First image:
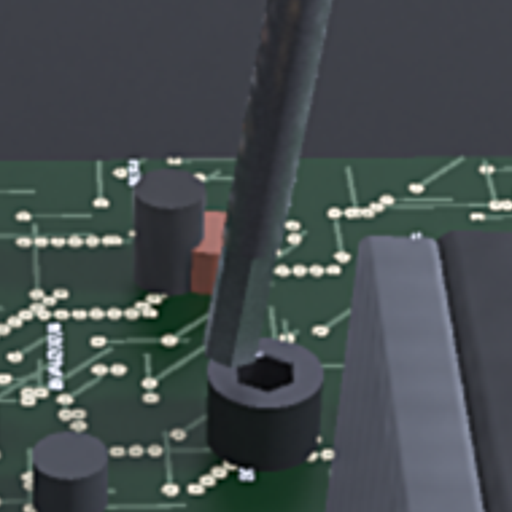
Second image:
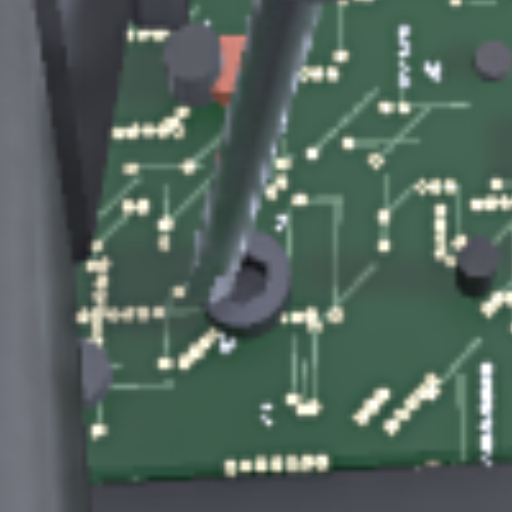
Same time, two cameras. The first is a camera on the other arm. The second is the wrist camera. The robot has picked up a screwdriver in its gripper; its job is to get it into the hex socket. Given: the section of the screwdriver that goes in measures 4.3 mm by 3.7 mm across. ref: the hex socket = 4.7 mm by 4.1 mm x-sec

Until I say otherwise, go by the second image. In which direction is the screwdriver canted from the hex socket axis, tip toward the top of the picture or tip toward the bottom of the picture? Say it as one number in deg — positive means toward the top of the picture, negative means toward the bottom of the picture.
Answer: -0.9
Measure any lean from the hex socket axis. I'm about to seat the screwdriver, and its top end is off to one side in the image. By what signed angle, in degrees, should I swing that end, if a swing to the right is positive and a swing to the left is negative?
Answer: -7.5°
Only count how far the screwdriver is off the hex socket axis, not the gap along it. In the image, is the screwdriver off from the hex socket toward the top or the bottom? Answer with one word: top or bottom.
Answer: bottom
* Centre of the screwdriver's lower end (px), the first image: [228, 353]
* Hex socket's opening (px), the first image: [265, 372]
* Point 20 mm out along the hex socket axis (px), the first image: [276, 145]
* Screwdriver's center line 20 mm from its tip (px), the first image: [274, 123]
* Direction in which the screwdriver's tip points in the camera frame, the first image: [-0.20, 0.79, 0.59]
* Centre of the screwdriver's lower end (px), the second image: [210, 281]
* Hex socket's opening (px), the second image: [243, 277]
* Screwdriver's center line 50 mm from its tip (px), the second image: [261, 98]
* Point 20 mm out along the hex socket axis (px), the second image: [232, 217]
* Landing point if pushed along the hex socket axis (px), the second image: [212, 288]
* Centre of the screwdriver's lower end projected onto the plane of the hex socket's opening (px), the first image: [227, 379]
